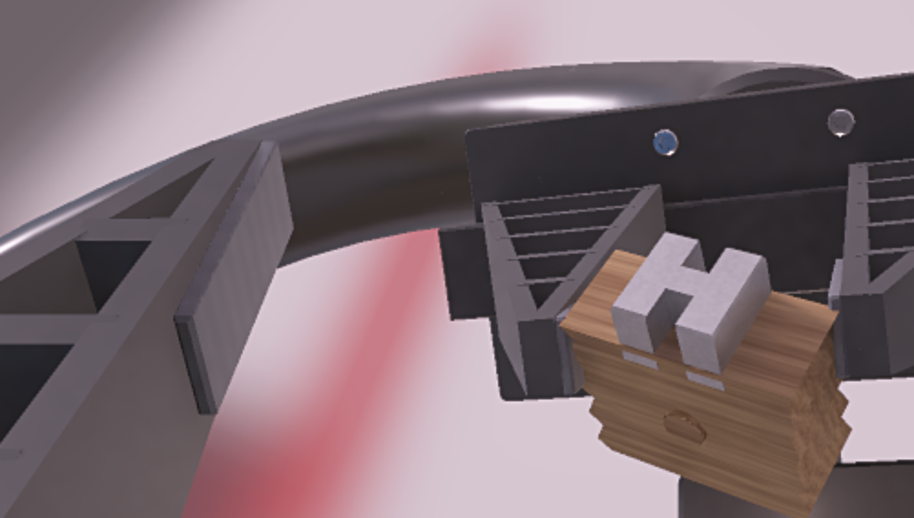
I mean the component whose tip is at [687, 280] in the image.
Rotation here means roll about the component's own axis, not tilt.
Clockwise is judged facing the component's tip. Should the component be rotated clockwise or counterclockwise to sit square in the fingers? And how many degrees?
24° counterclockwise

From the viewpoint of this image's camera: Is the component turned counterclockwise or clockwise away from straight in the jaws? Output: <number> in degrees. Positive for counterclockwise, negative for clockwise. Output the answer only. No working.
-24
